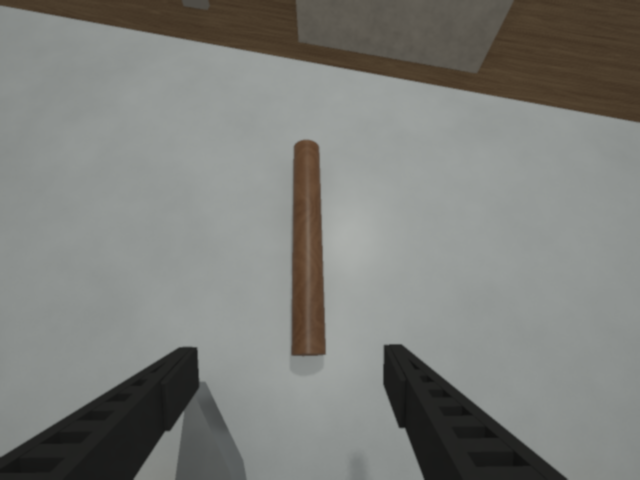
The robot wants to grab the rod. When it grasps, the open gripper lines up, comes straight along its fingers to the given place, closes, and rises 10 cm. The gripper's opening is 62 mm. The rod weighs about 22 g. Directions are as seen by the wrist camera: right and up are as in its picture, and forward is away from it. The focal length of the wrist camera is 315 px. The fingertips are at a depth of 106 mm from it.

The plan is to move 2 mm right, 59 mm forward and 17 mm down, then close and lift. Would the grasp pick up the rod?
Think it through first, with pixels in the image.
Open fingertips: (247, 353) and (364, 352)
Their height above the table: 9 mm
Way in: clear.
The fingers overlap it by 9 mm from their tips.
Width at the pads: 18 mm
Once gripped, the pads press on it head-on.
Weight: about 22 g
Center of mass: (307, 236)
The pads can hold that.
Answer: Yes

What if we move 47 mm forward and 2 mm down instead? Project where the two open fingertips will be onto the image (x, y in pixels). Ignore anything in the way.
(236, 331) and (363, 330)

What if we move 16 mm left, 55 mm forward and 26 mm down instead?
(208, 374) and (329, 372)
